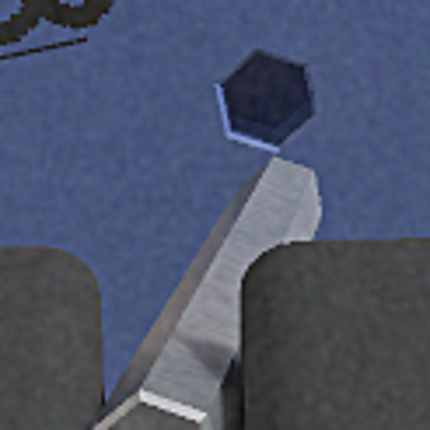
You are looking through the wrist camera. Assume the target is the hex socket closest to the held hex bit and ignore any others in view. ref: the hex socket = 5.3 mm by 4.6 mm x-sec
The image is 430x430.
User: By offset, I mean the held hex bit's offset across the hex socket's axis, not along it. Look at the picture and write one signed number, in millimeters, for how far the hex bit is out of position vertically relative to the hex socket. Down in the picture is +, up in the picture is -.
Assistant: +3.1 mm

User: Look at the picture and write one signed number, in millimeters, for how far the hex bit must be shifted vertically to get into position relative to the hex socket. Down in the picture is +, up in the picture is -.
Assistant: -3.1 mm

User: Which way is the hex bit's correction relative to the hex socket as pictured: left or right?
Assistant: Left

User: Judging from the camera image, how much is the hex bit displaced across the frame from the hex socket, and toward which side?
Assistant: 0.7 mm toward the right

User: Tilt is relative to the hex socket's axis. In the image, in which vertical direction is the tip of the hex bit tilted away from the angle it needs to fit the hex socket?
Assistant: Down

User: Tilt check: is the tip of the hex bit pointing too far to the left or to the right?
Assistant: right

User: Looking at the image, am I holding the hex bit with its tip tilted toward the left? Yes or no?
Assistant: No
